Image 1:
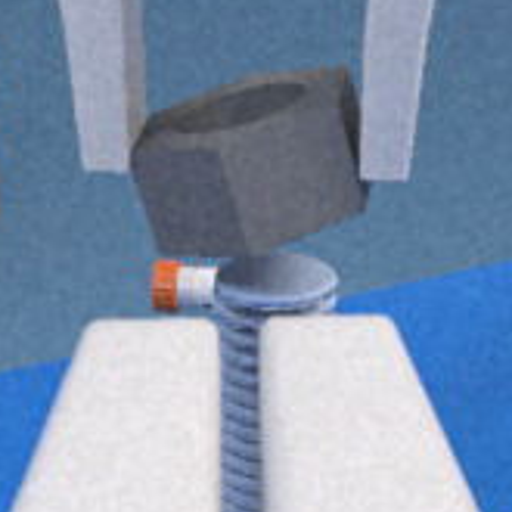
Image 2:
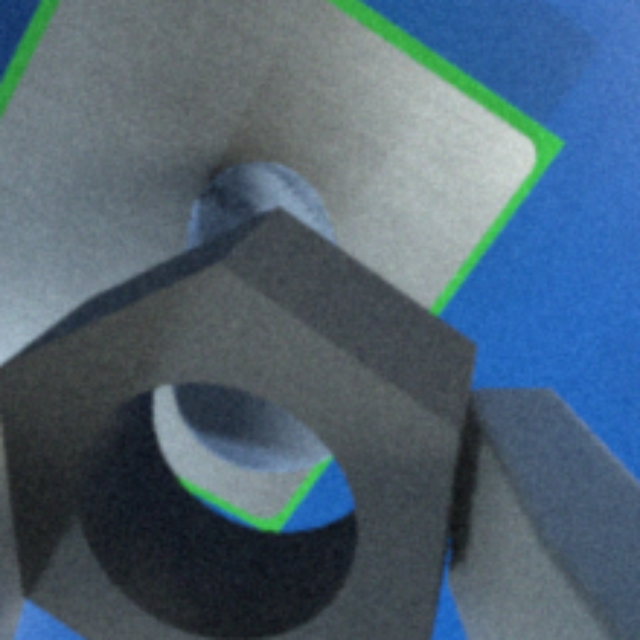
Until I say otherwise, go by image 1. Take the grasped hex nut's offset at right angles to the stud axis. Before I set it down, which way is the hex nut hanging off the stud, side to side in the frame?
Left

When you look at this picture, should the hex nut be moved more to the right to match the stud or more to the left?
right

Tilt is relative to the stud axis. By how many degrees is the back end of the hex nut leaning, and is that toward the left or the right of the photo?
16°, toward the left.

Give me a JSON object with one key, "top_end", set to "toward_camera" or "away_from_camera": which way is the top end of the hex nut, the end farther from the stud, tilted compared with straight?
{"top_end": "away_from_camera"}

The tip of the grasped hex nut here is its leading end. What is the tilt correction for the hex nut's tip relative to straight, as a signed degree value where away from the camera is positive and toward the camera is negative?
+2°
